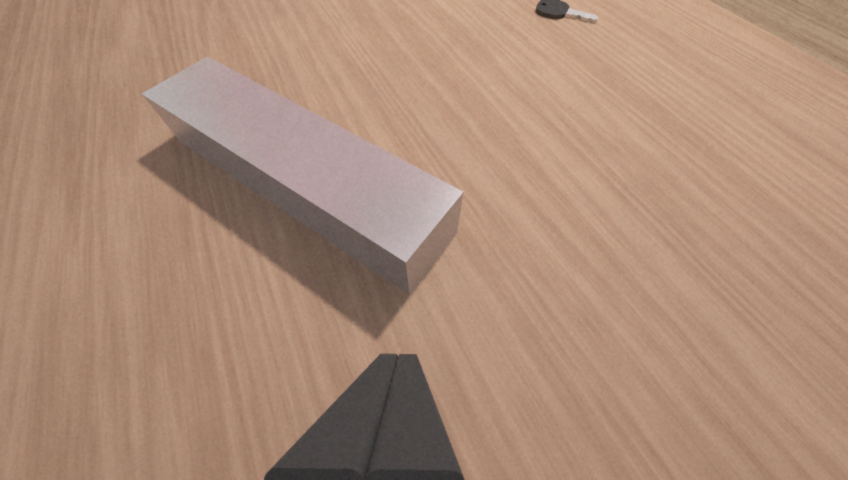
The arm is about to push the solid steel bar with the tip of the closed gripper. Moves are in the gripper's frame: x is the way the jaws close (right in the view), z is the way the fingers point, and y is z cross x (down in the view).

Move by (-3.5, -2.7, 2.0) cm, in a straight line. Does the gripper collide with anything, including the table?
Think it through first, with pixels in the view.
Path of the gripper's tip: (398, 359) to (317, 274)
Height above the table: 1.1 cm to 1.1 cm
Nothing is in the way.
Answer: No.
